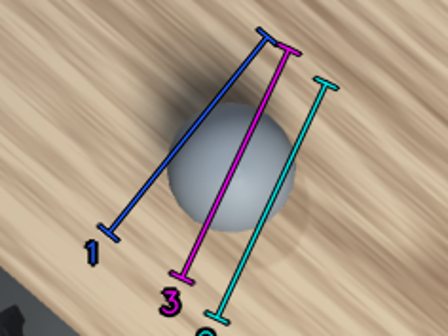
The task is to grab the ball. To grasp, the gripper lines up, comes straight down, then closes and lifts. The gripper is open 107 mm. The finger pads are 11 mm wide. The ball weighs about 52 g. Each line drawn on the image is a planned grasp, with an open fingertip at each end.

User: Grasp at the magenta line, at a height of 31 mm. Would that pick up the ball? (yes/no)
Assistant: yes
